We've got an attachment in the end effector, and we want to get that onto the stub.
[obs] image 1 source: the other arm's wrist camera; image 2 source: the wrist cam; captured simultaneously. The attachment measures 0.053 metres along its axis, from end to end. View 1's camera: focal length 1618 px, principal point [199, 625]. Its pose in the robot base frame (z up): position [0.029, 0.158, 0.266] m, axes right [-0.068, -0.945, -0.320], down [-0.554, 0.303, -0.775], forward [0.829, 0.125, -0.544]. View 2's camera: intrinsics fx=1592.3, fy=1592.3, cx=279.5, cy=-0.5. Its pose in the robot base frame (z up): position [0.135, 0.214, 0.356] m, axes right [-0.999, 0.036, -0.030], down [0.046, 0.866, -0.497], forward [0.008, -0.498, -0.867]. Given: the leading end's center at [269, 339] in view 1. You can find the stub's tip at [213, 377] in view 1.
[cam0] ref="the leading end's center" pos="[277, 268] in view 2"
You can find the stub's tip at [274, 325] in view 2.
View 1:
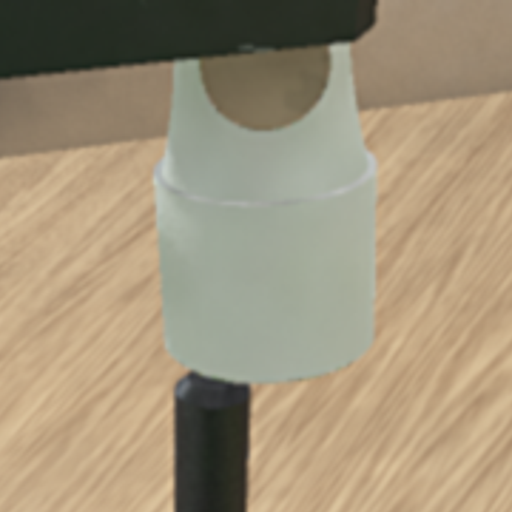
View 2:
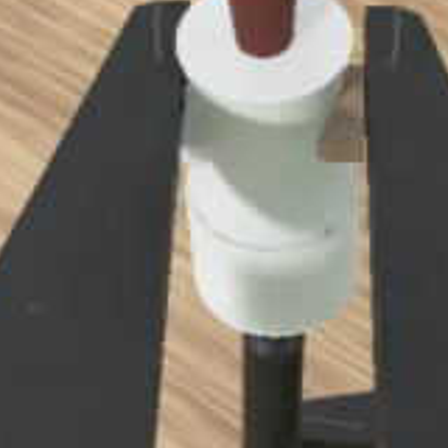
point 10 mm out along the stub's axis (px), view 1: [215, 250]
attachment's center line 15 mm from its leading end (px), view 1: [264, 133]
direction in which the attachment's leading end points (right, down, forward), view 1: [0.05, 0.83, 0.56]
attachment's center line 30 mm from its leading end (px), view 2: [264, 42]
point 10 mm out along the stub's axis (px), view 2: [276, 254]
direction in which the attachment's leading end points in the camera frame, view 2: [0.03, 0.72, 0.70]
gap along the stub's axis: 3.2 mm
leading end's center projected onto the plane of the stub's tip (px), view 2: [276, 290]
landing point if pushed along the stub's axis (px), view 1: [267, 378]
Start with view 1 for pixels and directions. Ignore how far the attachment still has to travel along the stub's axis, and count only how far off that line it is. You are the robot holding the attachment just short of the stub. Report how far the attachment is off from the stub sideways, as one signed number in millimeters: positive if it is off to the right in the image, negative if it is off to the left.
+4.0 mm
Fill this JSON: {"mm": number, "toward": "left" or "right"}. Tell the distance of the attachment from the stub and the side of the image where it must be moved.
{"mm": 4.0, "toward": "left"}
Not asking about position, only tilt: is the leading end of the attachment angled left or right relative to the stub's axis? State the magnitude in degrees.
right, 3.4°
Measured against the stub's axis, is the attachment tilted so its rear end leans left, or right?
left
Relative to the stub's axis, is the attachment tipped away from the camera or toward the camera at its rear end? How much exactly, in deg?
away, 2.8°
